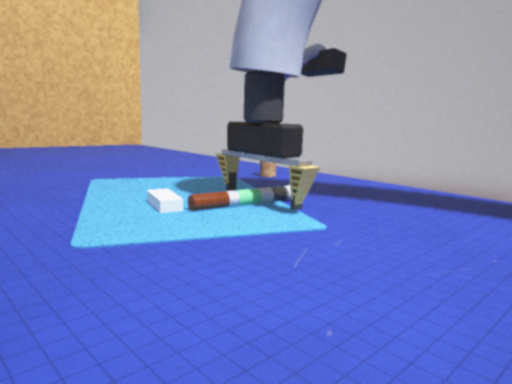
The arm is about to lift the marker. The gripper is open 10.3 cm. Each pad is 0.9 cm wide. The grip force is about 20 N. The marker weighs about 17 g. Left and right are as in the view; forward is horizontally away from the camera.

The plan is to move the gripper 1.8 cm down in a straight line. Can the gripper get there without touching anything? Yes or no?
No
